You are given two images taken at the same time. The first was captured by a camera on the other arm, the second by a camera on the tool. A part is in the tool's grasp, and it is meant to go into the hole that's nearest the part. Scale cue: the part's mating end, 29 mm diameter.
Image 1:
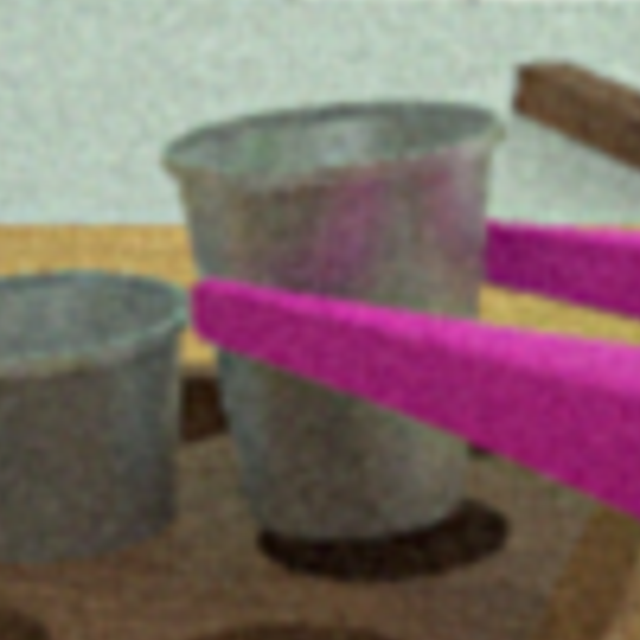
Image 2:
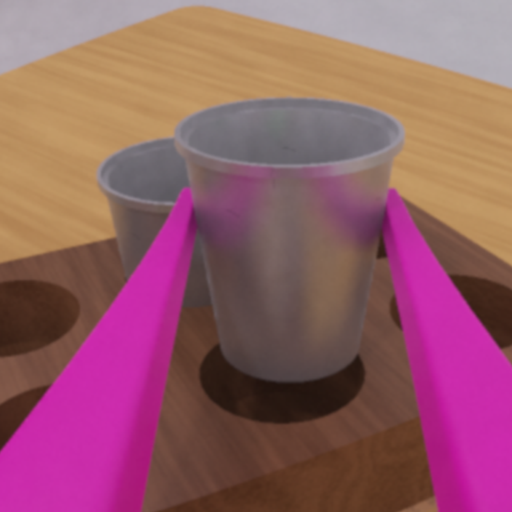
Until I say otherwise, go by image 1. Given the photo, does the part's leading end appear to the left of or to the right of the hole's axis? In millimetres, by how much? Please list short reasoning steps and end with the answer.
Leading end at (355, 500), hole at (382, 533)
Gap along the axis ≈ 2.7 mm
Pushed straight in, it lands at (356, 520)
Its miss has a component of 25.5 px left
Scale that way ≈ 7.42 px/mm
Offset = 25.5 / 7.42 = 3.4 mm
=> left, 3.4 mm

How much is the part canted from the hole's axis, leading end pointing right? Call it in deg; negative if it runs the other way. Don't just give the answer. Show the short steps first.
Leading end at (355, 500)
30 mm back along its center line: (340, 272)
If it were straight, that would be at (347, 273)
The difference has a component of 6.4 px left
At about 7.83 px/mm, that's 6.4 / 7.83 = 0.8 mm
Its rear end leans asin(0.8 / 30) = 2° that way, so its leading end points right
=> 2

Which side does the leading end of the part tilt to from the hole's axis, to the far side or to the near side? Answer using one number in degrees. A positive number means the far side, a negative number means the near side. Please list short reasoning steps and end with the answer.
If it were straight, the part would be seen about 70° from end-on
It's seen about 71° from end-on
Its rear end leans 71 - 70 = 1° to the far side, so its leading end points to the near side
=> -1

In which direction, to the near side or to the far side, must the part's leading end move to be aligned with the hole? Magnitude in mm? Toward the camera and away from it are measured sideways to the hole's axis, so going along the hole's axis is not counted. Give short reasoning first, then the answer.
Image 1: leading end at (355, 500), hole at (382, 533)
Image 2: leading end at (290, 342), hole at (282, 370)
Let g be the gap along the axis, d the offset away from image 1's camera, and s the offset to the right in image 1
s ≈ -3.4 mm
In image 1 it looks 4.5 mm out along the axis: 0.94 g + 0.35 d = 4.5
In image 2 it looks 1.7 mm across the axis (right is positive): 0.73 d + 0.69 s = 1.7
Solving: g = 2.7 mm, d = 5.5 mm
=> near side, 5.5 mm
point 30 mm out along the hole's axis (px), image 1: (375, 306)
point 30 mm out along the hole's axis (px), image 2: (281, 241)
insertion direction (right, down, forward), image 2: [0.00, 0.91, 0.41]
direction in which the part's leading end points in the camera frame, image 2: [0.00, 0.92, 0.38]
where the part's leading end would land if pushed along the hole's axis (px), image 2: (290, 353)

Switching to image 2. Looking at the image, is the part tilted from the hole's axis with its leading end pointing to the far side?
no

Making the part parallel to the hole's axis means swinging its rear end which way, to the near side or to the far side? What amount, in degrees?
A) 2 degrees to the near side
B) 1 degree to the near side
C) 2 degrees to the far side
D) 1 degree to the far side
A

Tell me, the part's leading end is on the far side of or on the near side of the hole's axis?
far side

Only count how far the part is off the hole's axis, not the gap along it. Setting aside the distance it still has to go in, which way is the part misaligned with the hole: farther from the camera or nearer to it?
Farther

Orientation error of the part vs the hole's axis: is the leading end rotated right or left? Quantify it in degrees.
0 degrees
